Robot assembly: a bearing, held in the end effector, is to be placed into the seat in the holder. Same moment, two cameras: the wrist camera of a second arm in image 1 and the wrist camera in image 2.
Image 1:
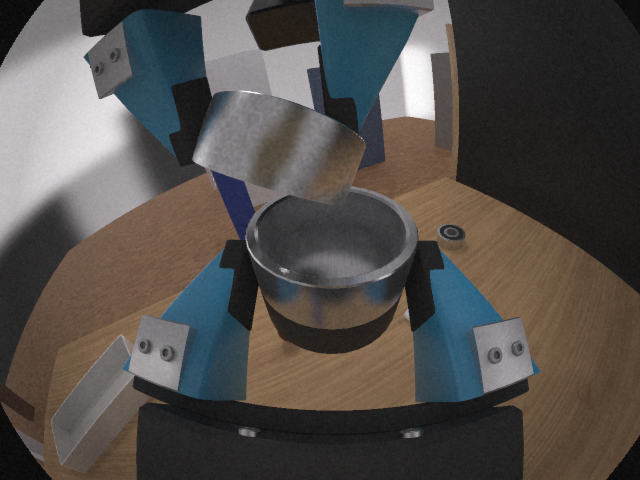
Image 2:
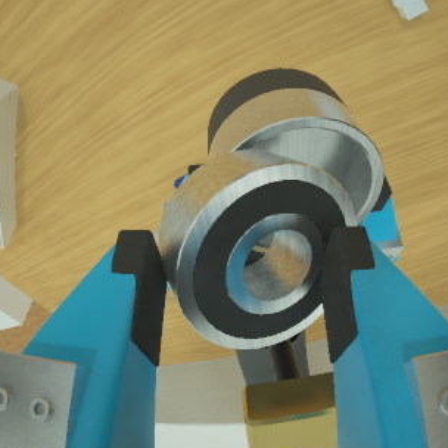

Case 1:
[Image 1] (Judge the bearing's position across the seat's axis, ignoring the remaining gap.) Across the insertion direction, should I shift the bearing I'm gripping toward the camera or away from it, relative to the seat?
I should shift it toward the camera.

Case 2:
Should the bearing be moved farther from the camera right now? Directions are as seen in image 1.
No

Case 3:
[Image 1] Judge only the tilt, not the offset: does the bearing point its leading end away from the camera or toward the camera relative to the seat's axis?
Toward

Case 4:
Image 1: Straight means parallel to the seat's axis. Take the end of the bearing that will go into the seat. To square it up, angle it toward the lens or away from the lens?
Away from the lens
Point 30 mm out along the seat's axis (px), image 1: [332, 122]

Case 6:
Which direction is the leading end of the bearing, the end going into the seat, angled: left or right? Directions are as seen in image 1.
left

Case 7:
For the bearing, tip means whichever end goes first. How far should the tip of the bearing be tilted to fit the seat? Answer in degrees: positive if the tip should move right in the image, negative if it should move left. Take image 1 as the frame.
+23°
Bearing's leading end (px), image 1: [269, 178]
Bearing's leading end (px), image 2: [245, 237]
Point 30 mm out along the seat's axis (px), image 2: [327, 279]
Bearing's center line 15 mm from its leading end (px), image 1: [286, 129]
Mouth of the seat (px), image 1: [332, 220]
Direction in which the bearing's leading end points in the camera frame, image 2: [-0.42, -0.32, 0.85]
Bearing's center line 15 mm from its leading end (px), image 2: [272, 261]
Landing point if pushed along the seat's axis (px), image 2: [240, 201]
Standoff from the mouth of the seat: 14.1 mm
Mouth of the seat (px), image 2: [301, 197]
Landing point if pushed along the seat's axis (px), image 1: [275, 218]
